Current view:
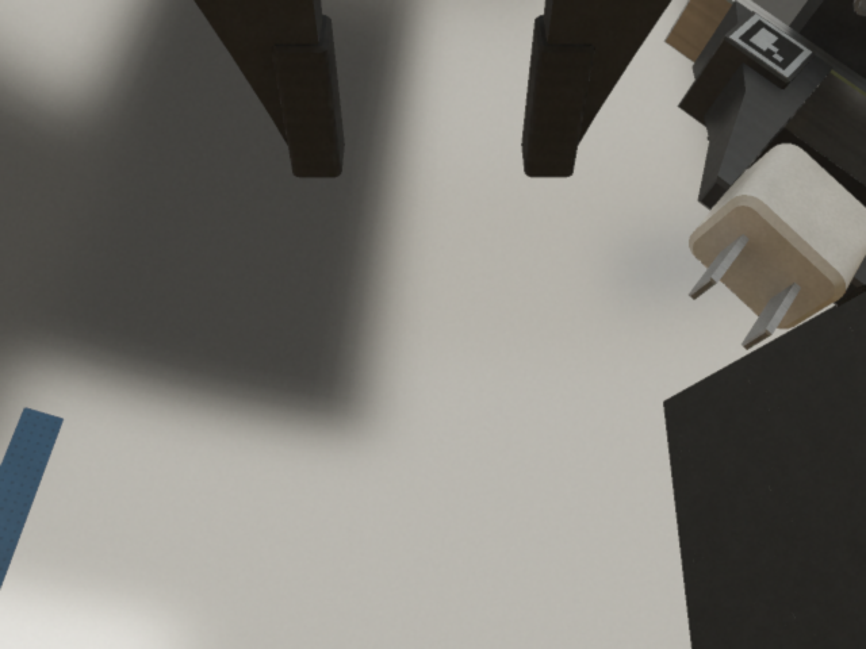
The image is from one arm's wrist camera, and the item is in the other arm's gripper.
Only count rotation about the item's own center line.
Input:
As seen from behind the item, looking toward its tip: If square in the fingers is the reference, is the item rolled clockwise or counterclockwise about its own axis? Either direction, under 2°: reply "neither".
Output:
counterclockwise
